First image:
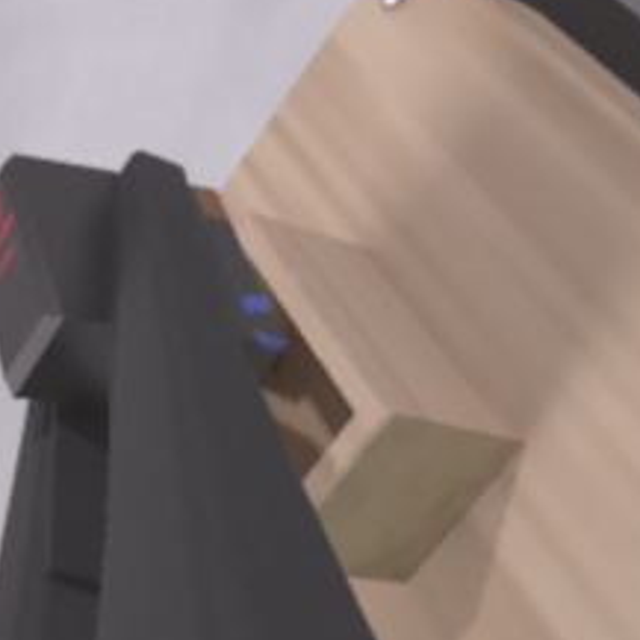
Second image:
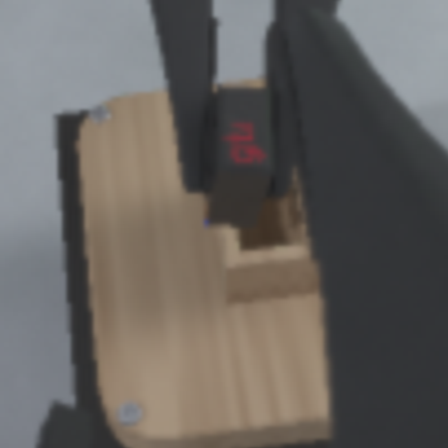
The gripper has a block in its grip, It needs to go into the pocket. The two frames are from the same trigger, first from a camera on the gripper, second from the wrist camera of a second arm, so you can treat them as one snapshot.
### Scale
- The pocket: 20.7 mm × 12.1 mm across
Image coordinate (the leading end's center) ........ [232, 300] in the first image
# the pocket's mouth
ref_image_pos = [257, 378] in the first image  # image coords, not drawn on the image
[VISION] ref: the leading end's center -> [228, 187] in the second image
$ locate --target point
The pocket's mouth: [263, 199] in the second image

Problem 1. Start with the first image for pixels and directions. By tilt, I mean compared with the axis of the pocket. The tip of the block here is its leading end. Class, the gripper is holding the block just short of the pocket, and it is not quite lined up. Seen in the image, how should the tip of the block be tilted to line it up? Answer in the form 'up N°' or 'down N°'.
down 5.7°
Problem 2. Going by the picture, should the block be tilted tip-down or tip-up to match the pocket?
tip-down
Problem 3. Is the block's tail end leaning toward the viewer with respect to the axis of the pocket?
No
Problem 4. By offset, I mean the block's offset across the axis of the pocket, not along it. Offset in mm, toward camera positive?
3.2 mm
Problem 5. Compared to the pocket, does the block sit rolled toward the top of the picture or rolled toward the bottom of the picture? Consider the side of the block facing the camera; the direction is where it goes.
Down
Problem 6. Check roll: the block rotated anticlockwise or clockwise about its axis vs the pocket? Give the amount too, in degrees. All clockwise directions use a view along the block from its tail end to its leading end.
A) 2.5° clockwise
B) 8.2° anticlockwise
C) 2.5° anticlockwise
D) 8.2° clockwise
D
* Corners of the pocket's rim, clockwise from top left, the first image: [245, 256], [350, 412], [270, 512], [178, 349]
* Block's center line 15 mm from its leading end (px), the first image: [80, 280]
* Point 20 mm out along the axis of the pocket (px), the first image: [81, 339]
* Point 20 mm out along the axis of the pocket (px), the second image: [264, 144]
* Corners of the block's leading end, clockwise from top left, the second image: [209, 150], [247, 152], [247, 226], [208, 223]
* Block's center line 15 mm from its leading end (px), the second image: [239, 146]
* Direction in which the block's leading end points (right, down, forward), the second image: [-0.09, 0.53, 0.85]
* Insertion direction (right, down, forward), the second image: [0.05, 0.54, 0.84]
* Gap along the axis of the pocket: 7.7 mm
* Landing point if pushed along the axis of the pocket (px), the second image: [228, 207]
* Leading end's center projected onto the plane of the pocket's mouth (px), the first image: [295, 317]
